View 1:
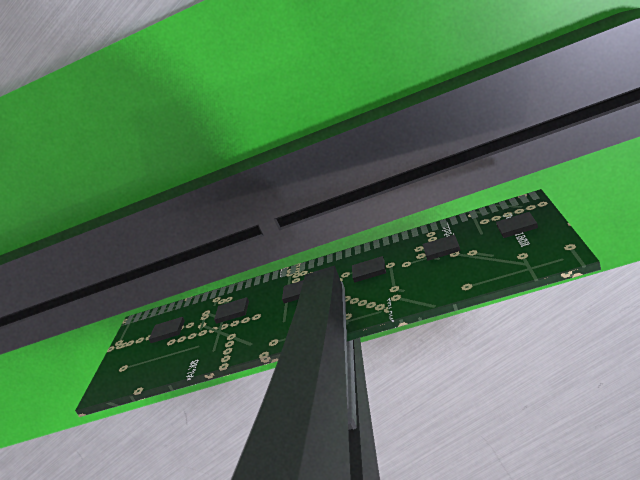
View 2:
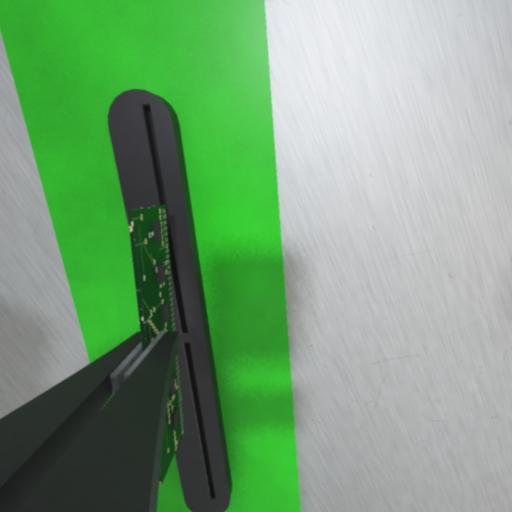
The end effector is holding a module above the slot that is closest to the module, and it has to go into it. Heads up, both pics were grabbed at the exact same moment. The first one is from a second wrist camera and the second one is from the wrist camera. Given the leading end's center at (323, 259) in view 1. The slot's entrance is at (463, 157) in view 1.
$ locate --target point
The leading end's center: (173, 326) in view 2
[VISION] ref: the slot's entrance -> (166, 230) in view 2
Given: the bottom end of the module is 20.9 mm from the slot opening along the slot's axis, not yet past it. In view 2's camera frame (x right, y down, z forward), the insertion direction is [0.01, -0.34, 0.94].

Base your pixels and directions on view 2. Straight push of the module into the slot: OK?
Not yet. Swing the module's rear end 4° toward the bottom of the picture, pivoting on its leading end. Turn it 4° anticlockwise, as seen from its rear end. Shift the module 5 mm to the left and 33 mm toward the top of the picture. Then push it straight in.
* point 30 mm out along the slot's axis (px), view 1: (481, 213)
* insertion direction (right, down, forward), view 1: [0.09, -0.45, 0.89]
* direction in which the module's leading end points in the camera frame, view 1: [0.02, -0.44, 0.90]
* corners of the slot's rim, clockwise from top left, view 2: (143, 110), (149, 109), (186, 330), (181, 330)
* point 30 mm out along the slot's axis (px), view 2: (140, 247)
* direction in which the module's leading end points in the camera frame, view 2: [0.00, -0.27, 0.96]
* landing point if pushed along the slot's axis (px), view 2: (186, 306)
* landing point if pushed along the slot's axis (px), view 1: (330, 217)
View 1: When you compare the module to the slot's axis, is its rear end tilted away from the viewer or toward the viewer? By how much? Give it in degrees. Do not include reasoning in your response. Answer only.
toward, 1°
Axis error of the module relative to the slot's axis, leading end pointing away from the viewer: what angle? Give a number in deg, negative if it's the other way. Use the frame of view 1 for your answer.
1
